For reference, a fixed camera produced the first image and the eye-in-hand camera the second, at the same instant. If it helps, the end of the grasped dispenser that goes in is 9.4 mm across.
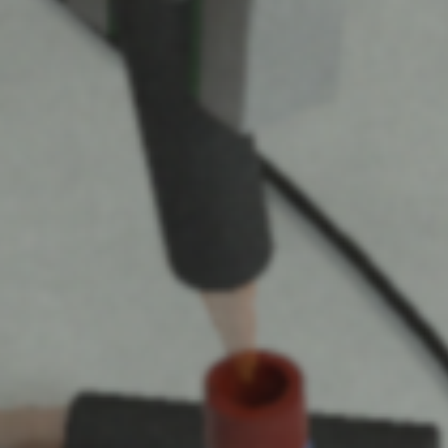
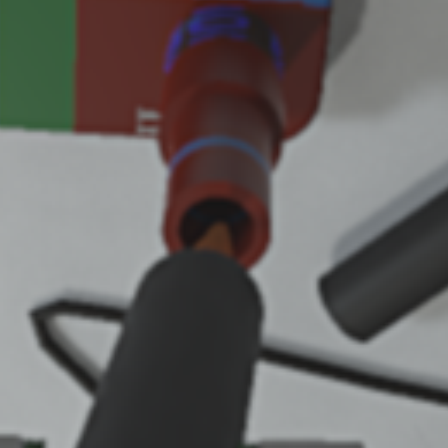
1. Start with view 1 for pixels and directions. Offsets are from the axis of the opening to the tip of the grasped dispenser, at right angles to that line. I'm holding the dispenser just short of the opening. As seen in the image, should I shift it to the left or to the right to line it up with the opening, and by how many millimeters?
To the right, 1.1 mm

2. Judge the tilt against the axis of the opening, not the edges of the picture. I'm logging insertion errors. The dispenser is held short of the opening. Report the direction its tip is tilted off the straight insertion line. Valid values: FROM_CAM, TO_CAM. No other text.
FROM_CAM

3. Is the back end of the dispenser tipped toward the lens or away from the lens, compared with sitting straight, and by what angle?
Toward the lens, 9°

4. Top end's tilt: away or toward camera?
toward

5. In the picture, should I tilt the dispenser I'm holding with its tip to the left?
Yes
